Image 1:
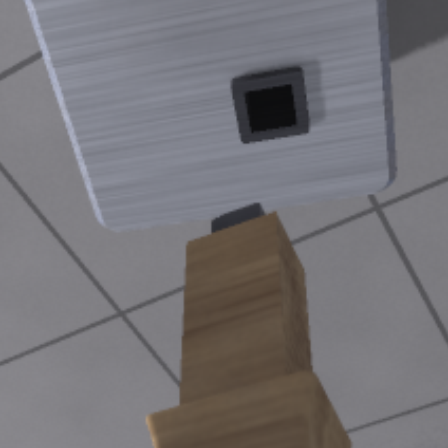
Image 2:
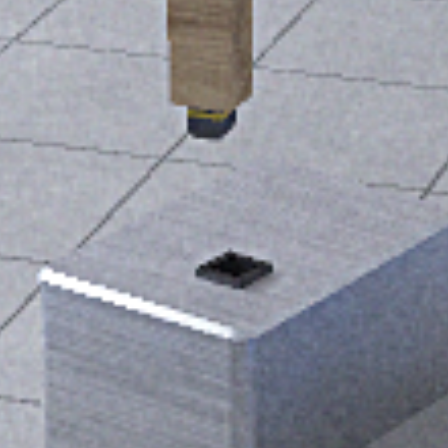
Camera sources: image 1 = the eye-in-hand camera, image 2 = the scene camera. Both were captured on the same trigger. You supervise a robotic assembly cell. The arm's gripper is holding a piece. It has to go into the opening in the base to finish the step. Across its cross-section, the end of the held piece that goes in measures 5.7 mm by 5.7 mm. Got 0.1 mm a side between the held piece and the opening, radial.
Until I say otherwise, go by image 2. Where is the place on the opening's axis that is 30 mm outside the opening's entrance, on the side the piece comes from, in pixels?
[232, 84]
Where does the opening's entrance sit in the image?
[234, 266]
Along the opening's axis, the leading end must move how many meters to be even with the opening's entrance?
0.021 m
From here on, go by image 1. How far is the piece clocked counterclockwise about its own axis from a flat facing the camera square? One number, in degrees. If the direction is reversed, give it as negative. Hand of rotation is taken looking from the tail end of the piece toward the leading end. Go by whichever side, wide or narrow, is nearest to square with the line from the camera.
21.1
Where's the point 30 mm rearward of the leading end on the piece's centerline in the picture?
[249, 427]
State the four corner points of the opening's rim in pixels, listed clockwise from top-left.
[243, 92], [291, 83], [297, 125], [251, 132]
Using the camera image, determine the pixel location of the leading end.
[245, 223]
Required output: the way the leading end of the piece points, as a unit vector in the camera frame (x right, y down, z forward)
[0.06, -0.72, 0.69]
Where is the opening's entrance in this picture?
[270, 108]
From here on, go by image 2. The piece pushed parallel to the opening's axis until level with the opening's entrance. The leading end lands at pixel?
[213, 262]
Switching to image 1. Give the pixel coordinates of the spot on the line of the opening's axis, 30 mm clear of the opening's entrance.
[279, 264]
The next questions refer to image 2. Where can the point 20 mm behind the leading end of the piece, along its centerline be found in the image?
[210, 10]
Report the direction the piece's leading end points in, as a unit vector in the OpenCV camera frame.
[0.00, 0.92, 0.38]
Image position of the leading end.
[211, 134]
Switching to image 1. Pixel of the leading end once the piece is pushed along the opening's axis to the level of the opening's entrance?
[243, 118]
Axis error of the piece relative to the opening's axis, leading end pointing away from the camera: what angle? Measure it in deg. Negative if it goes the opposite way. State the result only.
0.0
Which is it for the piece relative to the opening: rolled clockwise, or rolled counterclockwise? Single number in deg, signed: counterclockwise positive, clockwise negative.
13.0
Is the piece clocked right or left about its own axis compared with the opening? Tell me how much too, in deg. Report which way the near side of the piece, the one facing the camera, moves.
left, 13.0 deg
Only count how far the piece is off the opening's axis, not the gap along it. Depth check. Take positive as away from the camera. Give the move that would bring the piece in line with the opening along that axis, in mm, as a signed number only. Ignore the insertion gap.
-1
